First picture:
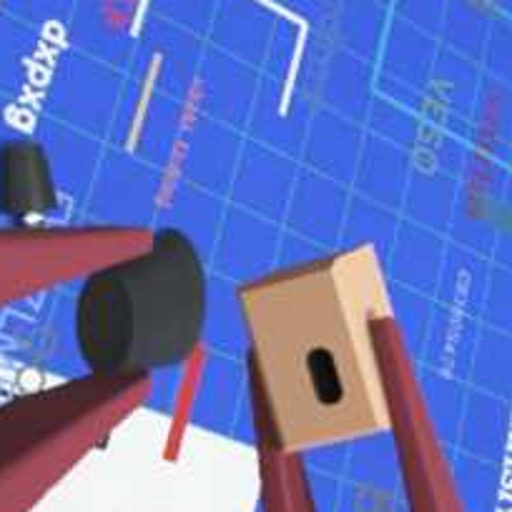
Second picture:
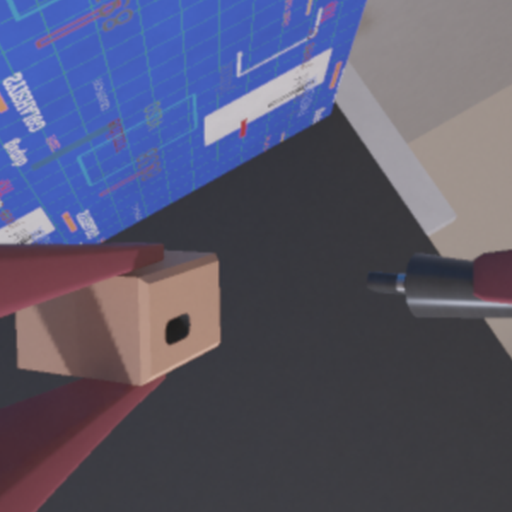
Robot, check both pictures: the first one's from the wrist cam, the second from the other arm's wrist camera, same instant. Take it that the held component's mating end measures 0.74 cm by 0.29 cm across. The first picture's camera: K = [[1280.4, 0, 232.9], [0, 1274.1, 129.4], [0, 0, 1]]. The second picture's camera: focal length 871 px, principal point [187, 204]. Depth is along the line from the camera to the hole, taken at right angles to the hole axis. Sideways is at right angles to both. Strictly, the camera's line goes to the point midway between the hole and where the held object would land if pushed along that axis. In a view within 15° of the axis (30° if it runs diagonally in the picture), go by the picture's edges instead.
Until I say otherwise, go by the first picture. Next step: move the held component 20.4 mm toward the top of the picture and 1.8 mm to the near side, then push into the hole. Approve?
No. That move goes the wrong way. Roll the held component 18° counterclockwise, as seen from its tail end. Shift the held component 20.4 mm toward the bottom of the picture and 1.8 mm to the near side. Then slide it straight in.
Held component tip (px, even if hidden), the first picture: [188, 289]
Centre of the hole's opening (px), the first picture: [324, 376]
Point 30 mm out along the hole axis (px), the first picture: [269, 420]
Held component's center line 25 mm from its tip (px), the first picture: [116, 317]
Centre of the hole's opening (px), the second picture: [178, 329]
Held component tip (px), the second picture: [373, 282]
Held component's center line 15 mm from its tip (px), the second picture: [462, 288]
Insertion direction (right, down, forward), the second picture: [-0.88, -0.02, 0.48]
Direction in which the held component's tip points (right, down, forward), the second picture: [-0.87, -0.03, 0.48]
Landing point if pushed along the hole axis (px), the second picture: [227, 272]
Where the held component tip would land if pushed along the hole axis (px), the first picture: [250, 266]

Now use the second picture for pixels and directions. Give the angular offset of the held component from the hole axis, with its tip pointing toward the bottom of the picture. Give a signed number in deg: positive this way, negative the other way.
0

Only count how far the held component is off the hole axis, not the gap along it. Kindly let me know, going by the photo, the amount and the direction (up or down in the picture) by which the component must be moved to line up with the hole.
Down, 10.8 mm

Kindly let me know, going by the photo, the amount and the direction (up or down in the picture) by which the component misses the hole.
Up, 10.8 mm
